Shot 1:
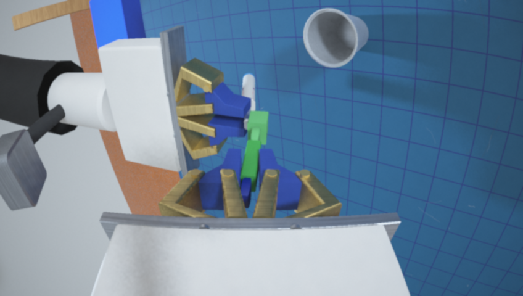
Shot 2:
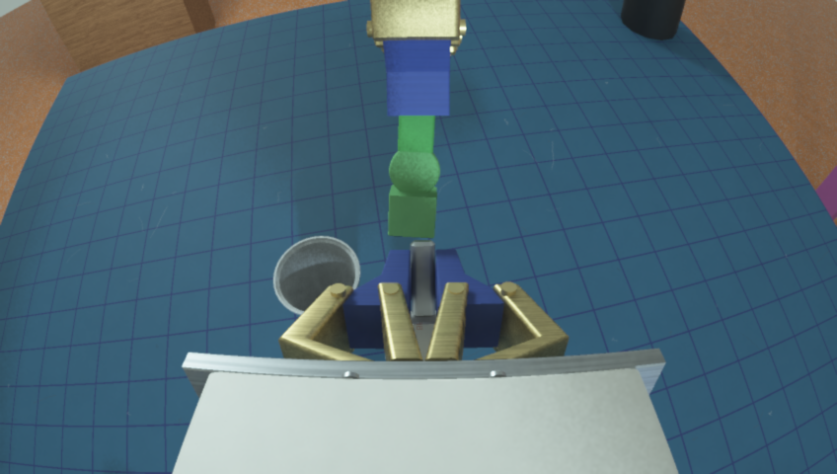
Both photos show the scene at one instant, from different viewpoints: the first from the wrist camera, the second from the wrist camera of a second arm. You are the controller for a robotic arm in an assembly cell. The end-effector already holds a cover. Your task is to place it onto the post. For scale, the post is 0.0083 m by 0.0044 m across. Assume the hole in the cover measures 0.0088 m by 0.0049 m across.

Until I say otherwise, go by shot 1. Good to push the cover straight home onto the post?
No. Swing the cover's tail end 7° to the right and 4° toward the viewer, pivoting on its leading end. Turn it 2° anticlockwise, as seen from its tail end. Shift the cover 0.77 cm to the left and 0.37 cm away from the viewer. Then guide it straight on.
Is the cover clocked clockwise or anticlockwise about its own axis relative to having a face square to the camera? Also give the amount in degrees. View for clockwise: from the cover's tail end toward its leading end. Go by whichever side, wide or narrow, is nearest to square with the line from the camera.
anticlockwise, 8°
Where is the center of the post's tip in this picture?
(247, 125)
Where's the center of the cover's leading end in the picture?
(259, 121)
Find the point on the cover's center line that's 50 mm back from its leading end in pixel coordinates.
(249, 174)
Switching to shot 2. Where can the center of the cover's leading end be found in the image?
(411, 230)
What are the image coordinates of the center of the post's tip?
(422, 240)
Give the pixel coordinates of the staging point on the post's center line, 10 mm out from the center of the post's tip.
(422, 211)
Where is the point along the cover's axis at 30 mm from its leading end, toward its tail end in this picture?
(415, 144)
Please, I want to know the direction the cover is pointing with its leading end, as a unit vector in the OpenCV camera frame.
[-0.05, 0.91, 0.41]
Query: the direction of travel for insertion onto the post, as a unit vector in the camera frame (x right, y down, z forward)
[0.02, 0.95, 0.30]
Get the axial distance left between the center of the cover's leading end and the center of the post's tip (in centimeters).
0.12 cm
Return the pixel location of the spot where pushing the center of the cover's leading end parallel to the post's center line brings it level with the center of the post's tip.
(411, 234)
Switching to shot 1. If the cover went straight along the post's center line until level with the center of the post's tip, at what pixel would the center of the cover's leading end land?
(259, 120)
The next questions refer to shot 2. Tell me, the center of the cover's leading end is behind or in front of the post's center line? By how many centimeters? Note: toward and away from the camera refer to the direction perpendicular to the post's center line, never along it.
behind, 0.78 cm
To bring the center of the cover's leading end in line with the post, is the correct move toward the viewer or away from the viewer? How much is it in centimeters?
toward, 0.78 cm
